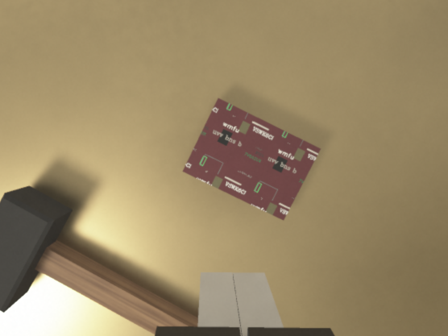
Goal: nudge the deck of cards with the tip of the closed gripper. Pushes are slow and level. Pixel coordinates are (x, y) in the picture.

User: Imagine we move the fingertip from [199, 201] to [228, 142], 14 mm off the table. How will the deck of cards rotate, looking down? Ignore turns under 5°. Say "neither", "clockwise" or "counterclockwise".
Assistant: clockwise
